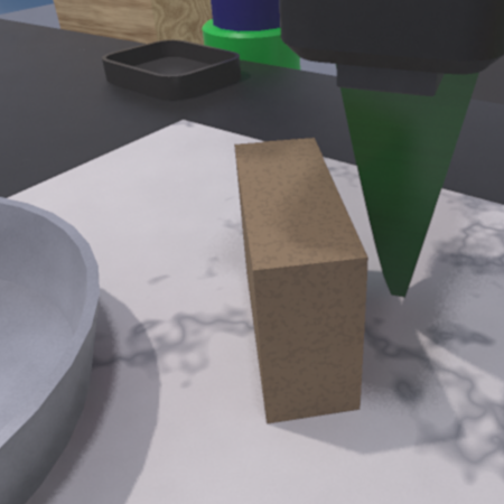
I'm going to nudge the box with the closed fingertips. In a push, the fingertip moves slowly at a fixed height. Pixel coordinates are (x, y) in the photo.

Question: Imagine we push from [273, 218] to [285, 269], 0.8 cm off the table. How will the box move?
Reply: It slides along with almost no turn.

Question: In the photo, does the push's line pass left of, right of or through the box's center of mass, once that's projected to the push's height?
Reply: Through it

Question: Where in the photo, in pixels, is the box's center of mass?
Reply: [292, 267]

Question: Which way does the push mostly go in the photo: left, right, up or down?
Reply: down
